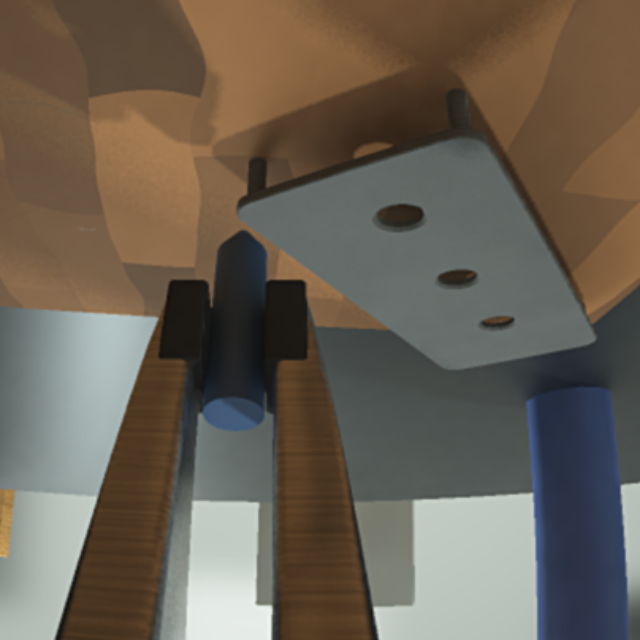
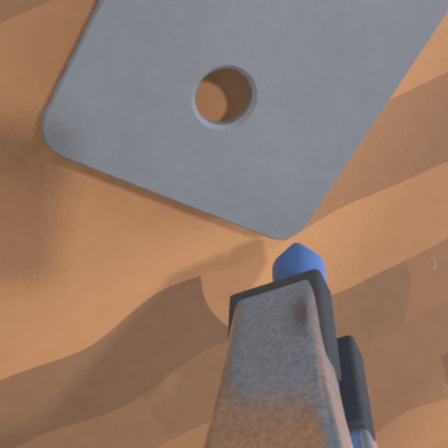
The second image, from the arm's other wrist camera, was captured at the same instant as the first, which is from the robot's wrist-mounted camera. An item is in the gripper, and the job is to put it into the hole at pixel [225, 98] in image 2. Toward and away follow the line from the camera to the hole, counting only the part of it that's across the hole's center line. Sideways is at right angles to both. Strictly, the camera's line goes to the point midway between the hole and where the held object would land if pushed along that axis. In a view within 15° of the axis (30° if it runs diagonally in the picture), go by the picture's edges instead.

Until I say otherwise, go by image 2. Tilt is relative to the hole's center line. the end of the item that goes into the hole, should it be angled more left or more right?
left
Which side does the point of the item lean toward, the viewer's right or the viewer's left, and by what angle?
The viewer's right, 18.9°
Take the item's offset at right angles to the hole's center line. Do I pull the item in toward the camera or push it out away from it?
Pull it in toward the camera, 40.3 mm.
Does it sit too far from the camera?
Yes.
